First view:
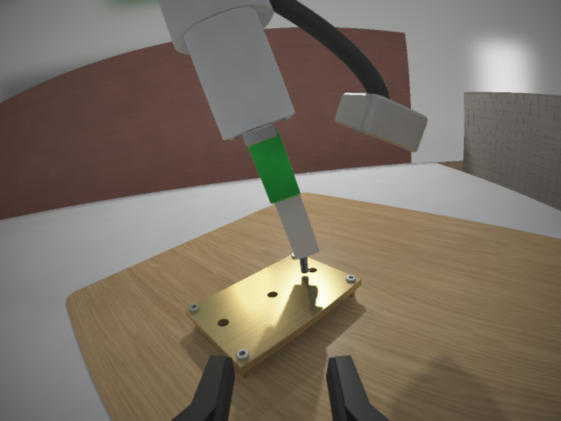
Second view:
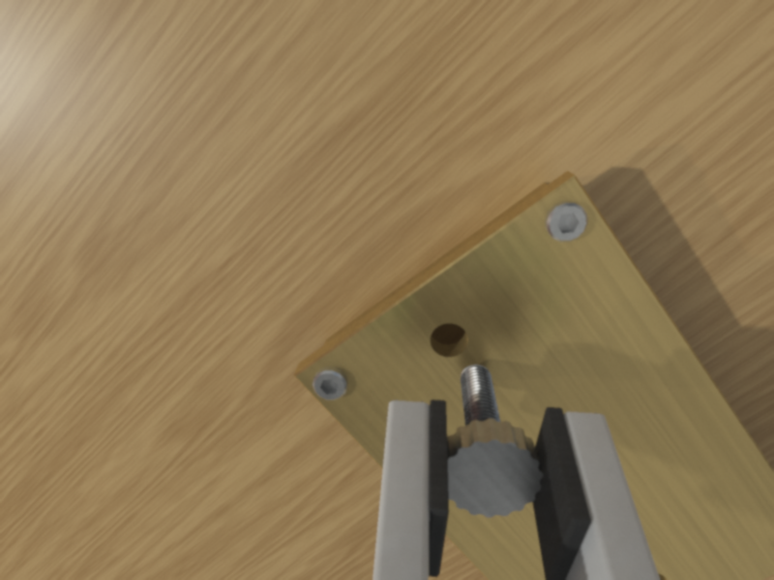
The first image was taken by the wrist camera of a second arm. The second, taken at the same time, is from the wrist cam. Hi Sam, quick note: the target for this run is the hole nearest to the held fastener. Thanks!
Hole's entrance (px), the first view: [312, 270]
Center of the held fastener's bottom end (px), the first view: [304, 271]
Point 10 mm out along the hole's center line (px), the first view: [311, 258]
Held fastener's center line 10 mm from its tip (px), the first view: [303, 259]
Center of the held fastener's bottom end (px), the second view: [475, 377]
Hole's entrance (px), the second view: [448, 340]
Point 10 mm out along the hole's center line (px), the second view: [451, 366]
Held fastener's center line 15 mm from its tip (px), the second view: [483, 427]
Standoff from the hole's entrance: 0.3 cm
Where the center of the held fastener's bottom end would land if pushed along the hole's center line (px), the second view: [474, 369]
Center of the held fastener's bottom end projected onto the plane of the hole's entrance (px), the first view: [305, 275]

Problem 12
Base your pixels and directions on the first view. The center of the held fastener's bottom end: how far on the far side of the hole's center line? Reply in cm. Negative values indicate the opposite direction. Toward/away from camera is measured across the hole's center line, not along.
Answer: -0.6

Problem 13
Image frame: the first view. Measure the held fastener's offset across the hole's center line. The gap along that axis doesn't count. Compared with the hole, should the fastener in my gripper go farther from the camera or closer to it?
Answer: It should go farther from the camera.

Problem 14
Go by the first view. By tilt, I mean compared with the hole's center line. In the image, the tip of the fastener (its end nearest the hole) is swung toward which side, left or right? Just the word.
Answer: right

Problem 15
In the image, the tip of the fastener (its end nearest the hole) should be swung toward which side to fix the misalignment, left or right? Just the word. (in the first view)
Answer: left

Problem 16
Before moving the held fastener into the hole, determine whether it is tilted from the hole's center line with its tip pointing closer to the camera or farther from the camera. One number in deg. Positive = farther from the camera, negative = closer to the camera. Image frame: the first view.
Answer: 0

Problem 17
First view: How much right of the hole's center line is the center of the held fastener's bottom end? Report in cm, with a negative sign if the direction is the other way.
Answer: -0.6

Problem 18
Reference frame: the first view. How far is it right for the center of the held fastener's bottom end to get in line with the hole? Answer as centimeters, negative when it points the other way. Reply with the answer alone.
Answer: 0.6
